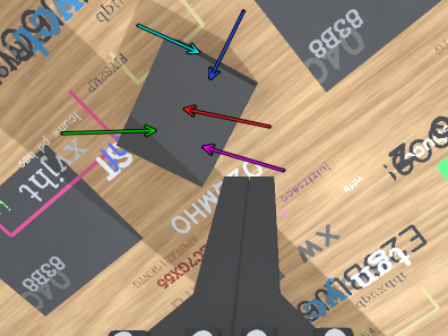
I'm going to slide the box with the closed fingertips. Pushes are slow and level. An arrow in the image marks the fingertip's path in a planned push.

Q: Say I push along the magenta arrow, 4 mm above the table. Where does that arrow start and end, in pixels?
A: From (283, 170) to (203, 147)

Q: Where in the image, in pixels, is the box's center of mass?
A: (191, 112)

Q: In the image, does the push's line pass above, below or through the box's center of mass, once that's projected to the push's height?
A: Below it

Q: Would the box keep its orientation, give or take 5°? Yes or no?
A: No
